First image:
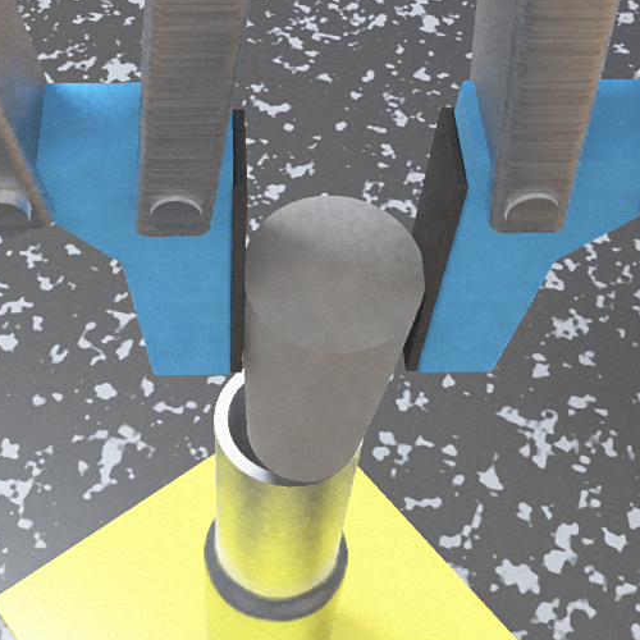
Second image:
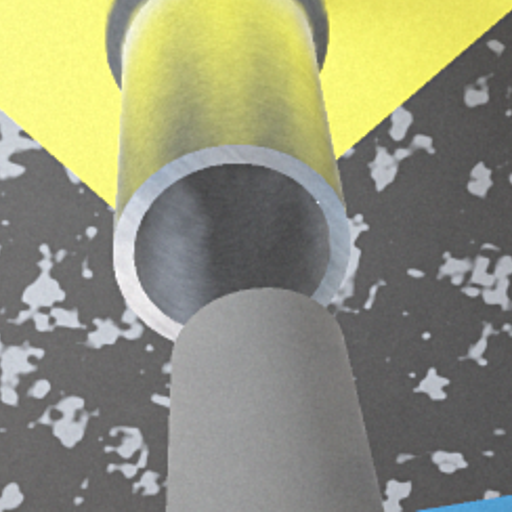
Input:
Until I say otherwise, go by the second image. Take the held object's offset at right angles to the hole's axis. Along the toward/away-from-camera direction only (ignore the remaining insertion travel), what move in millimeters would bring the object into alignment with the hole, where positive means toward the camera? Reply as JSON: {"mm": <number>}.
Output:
{"mm": 6.2}
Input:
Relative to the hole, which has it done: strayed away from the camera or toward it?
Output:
away
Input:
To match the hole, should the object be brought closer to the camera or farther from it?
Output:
Closer
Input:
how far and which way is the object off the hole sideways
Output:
1.6 mm right
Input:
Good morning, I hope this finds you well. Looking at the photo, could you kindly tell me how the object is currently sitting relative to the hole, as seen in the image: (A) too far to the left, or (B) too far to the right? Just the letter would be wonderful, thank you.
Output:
B
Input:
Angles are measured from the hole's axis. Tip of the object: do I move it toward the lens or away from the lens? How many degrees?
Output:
Away from the lens, 7°
